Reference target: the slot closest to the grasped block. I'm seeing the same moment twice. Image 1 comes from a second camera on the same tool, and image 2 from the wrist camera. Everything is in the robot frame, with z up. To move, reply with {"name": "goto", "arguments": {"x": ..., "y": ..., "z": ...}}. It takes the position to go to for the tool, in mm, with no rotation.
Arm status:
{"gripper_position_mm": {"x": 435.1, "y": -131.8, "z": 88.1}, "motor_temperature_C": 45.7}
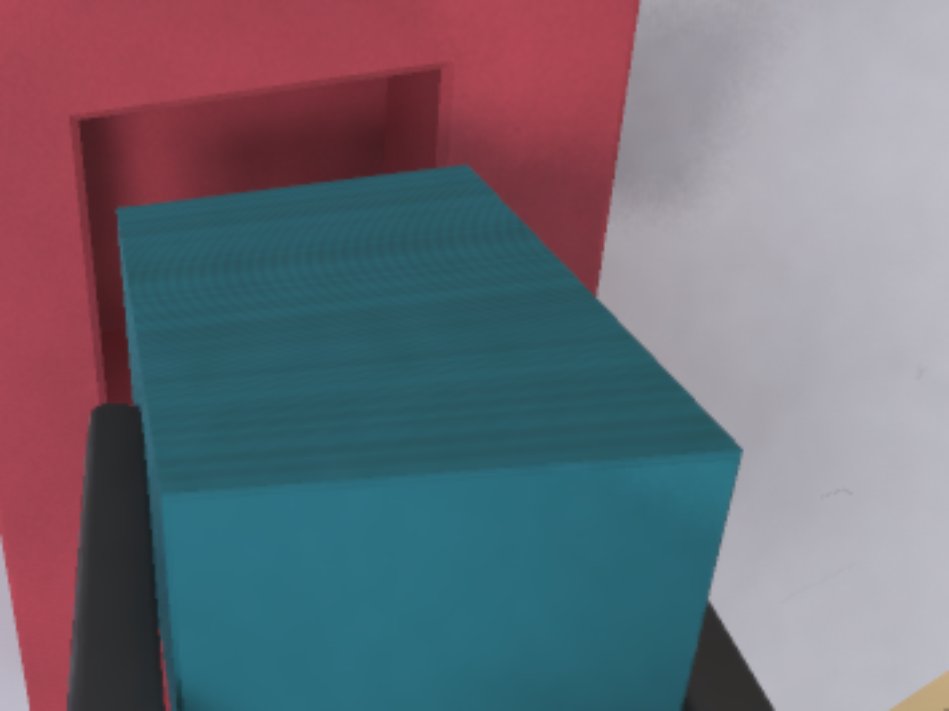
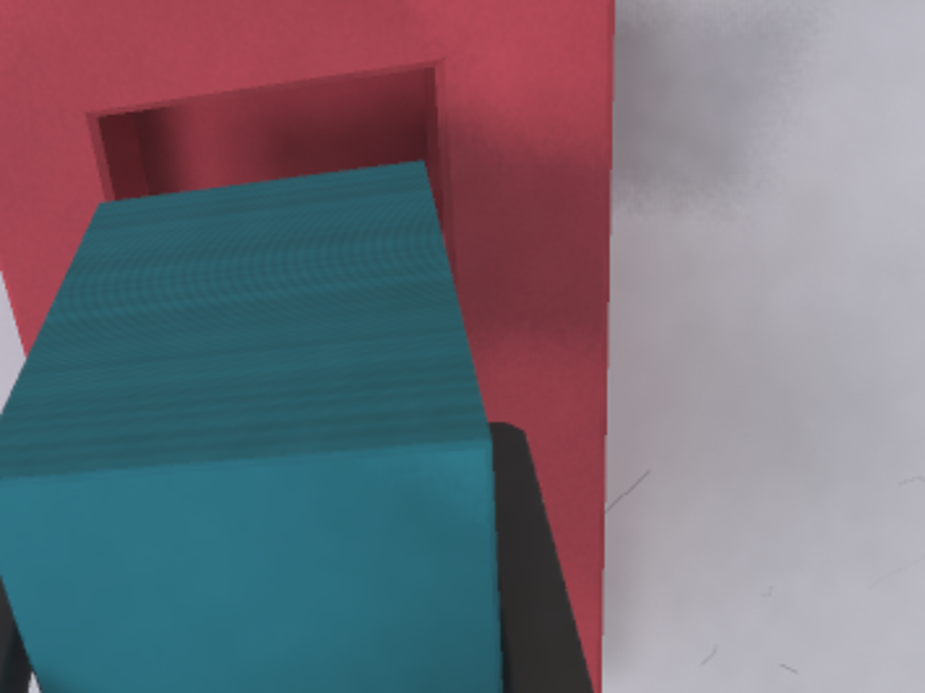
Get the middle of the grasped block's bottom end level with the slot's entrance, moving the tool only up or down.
{"name": "goto", "arguments": {"x": 435.1, "y": -131.8, "z": 67.9}}
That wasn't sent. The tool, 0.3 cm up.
{"name": "goto", "arguments": {"x": 435.1, "y": -131.8, "z": 91.1}}
